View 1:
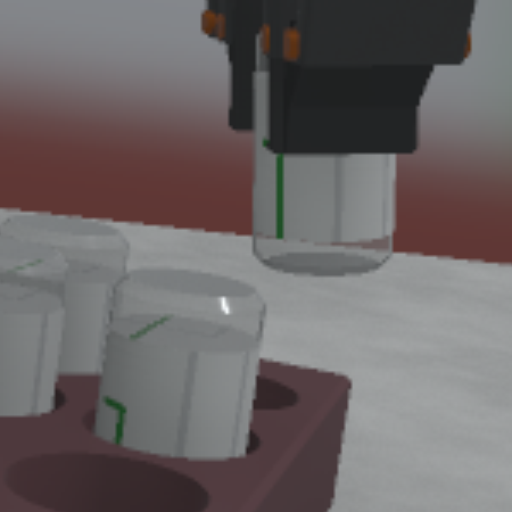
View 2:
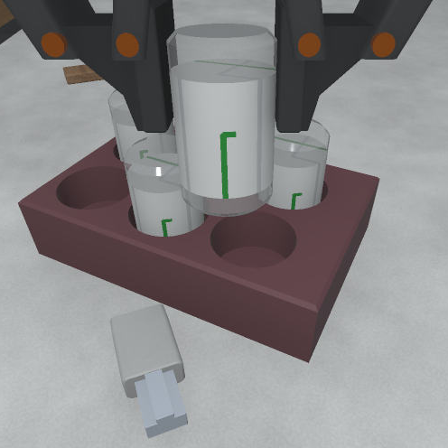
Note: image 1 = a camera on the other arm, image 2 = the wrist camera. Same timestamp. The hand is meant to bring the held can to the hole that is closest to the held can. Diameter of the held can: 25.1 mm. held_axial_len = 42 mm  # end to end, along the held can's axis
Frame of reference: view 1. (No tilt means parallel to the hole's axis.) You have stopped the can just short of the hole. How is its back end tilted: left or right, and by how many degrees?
Left, 7°
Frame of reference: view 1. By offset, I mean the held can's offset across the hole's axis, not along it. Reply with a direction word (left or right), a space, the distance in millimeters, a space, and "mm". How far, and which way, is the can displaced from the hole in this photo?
right 15 mm
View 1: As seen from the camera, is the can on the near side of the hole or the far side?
near
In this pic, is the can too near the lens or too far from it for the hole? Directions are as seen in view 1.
Too near
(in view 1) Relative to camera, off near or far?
Near
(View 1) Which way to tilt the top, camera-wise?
Away from the camera.
